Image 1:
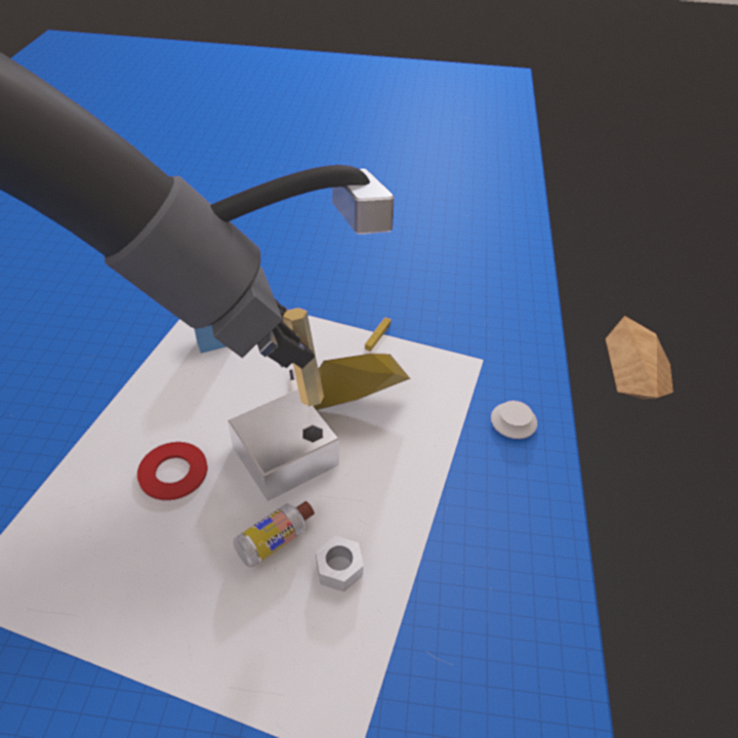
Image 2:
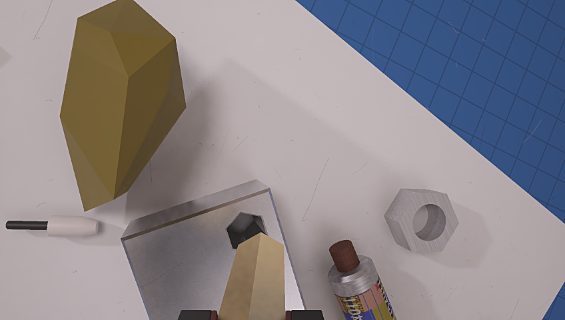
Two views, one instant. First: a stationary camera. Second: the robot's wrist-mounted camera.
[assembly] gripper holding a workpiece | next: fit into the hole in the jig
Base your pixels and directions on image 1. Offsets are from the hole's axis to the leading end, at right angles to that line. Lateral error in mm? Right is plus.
0.9 mm
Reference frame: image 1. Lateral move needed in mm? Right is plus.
-0.9 mm
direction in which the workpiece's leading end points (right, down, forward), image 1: [0.12, 0.82, 0.56]
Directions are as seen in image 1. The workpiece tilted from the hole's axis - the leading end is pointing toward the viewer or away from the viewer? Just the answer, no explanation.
toward
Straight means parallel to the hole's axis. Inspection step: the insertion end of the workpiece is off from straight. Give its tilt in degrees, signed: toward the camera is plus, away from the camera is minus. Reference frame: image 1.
12°
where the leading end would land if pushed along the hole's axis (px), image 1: [313, 432]
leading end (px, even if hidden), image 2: [261, 256]
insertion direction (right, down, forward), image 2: [-0.23, -0.06, 0.97]
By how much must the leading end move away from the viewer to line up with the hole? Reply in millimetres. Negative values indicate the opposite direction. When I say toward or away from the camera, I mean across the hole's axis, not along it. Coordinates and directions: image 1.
-1.3
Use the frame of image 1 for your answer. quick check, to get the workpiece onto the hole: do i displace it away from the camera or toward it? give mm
toward the camera, 1.3 mm
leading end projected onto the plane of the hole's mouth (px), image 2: [244, 230]
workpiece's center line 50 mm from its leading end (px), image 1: [301, 345]
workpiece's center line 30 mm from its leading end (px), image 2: [256, 299]
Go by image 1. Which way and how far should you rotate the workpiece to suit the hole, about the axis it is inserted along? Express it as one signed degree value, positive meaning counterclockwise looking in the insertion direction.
+16°
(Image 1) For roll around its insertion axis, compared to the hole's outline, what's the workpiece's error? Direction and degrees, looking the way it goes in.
Clockwise 16°
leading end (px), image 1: [312, 399]
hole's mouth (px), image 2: [247, 232]
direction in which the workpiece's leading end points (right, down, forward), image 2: [0.00, -0.15, 0.99]
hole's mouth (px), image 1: [312, 433]
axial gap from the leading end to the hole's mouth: 39.3 mm
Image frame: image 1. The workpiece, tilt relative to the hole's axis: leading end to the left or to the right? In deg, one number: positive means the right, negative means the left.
7
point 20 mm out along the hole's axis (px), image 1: [312, 417]
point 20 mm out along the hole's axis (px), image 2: [254, 244]
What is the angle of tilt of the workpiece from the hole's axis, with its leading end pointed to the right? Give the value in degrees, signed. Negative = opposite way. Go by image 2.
13
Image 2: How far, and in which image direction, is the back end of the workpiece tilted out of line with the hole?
13° to the left
